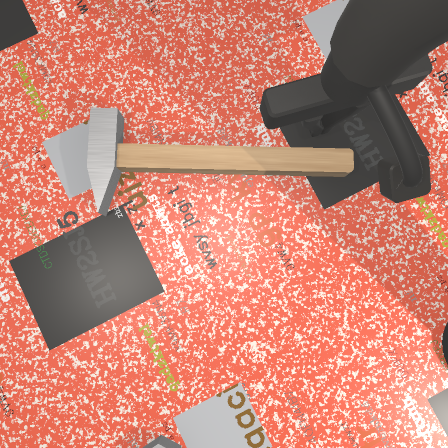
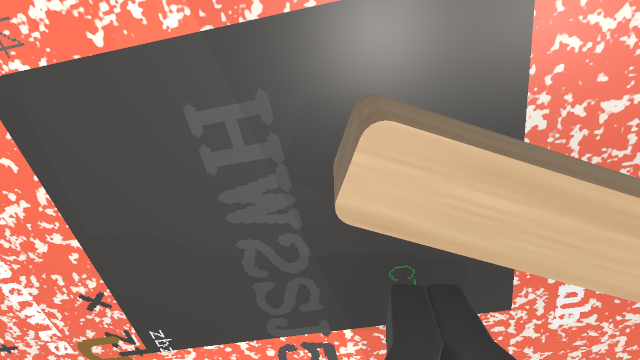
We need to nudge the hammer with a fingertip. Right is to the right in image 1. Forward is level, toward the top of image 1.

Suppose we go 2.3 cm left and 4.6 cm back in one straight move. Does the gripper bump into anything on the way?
Yes
